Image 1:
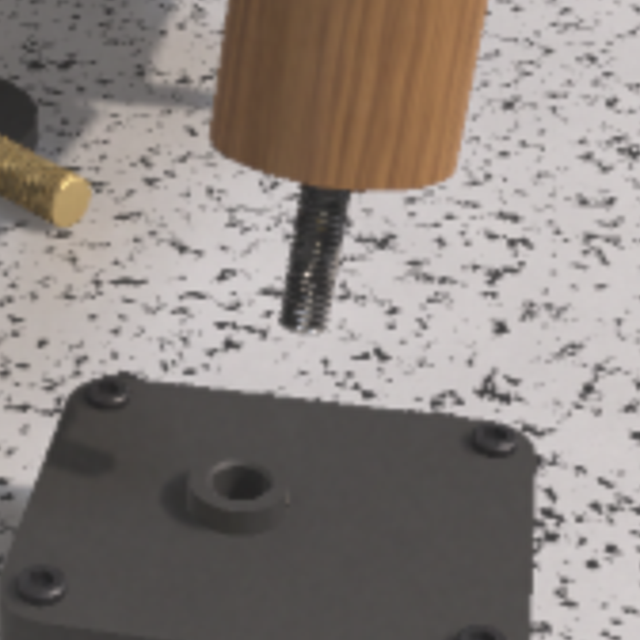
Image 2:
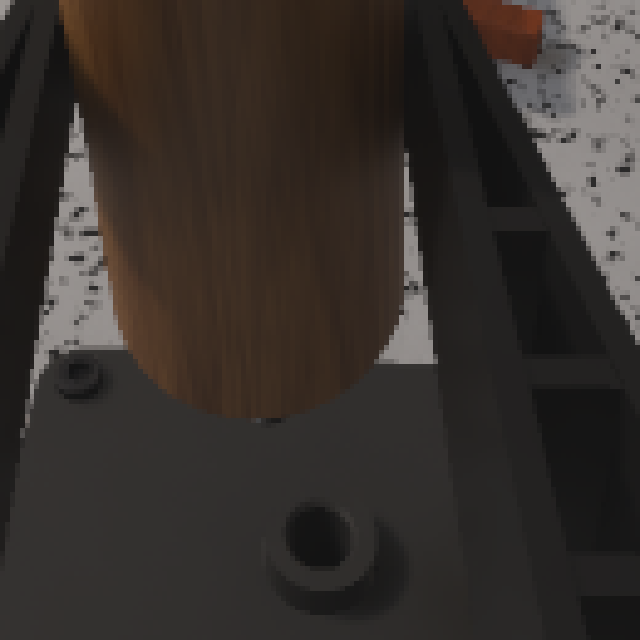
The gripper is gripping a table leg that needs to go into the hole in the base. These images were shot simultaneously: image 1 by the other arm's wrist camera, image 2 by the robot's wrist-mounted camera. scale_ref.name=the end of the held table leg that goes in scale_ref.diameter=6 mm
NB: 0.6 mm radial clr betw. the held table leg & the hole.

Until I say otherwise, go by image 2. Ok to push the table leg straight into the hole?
Not yet. Swing the table leg's upper end 3 degrees right and 11 degrees to the far side, pivoting on its tip. Shift the table leg 6 mm right and 2 mm to the far side. Then push it straight in.
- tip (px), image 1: (302, 325)
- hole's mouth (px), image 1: (239, 479)
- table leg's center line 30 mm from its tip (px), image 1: (344, 73)
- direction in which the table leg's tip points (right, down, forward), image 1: [-0.09, 0.87, 0.48]
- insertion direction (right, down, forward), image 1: [0.01, 0.78, 0.62]
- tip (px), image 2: (269, 397)
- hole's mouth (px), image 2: (320, 534)
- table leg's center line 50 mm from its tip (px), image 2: (239, 67)
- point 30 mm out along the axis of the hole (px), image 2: (330, 335)
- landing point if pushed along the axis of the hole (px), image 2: (265, 545)
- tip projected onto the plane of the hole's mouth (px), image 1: (289, 477)
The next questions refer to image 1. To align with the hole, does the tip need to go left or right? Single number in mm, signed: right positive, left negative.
-6
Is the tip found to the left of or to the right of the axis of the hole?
right
